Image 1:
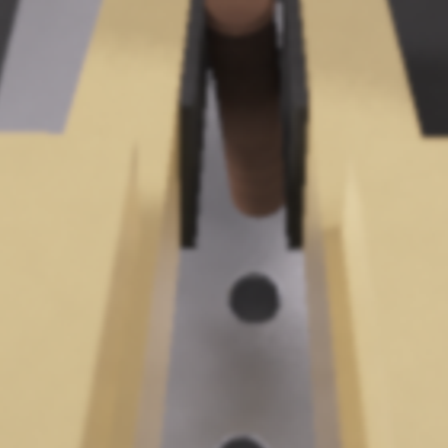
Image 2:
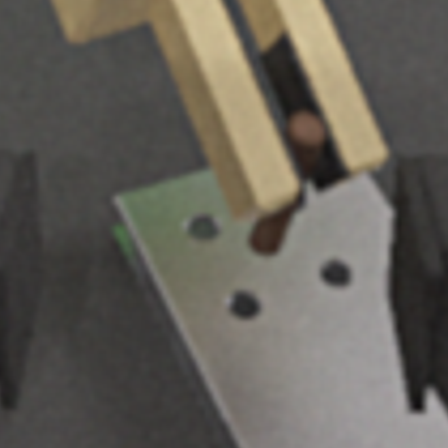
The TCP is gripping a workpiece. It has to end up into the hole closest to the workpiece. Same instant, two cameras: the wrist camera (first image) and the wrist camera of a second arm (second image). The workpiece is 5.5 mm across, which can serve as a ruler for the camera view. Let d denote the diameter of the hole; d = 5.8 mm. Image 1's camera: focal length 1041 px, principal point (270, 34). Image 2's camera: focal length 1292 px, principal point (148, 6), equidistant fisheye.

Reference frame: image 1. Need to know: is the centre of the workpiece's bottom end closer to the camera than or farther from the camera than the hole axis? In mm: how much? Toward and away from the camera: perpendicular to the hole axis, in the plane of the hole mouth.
Farther, 2.6 mm

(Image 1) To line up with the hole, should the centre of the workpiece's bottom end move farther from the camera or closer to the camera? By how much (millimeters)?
Closer, 2.6 mm

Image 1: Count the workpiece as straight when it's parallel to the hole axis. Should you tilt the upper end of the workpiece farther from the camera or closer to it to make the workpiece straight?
closer

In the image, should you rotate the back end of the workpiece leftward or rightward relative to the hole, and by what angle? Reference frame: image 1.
Rightward, 3.8°

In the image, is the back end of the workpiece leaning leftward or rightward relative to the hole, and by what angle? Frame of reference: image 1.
Leftward, 3.8°

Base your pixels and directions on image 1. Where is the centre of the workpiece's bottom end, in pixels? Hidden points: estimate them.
(260, 194)

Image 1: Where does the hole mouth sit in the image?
(254, 296)

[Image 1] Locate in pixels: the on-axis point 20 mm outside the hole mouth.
(255, 223)

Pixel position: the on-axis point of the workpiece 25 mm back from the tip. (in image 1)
(241, 32)

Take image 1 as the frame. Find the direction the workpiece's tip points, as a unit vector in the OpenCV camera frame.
[0.05, 0.61, 0.79]

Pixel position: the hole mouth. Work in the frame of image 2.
(245, 304)

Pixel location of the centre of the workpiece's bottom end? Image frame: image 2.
(264, 244)

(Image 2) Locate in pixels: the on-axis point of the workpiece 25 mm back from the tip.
(301, 143)

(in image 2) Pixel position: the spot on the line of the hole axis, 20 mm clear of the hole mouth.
(258, 233)

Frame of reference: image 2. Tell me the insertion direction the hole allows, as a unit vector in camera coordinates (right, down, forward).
[-0.04, 0.73, 0.68]

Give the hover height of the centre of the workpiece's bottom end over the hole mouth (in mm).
20.6 mm

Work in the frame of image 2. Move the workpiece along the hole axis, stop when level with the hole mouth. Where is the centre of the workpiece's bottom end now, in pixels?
(250, 317)

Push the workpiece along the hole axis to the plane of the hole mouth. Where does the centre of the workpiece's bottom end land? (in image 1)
(258, 273)

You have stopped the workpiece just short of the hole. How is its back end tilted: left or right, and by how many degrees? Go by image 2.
Right, 5.4°

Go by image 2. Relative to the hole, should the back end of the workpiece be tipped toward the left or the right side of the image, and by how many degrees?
Toward the left side, 5.4 degrees
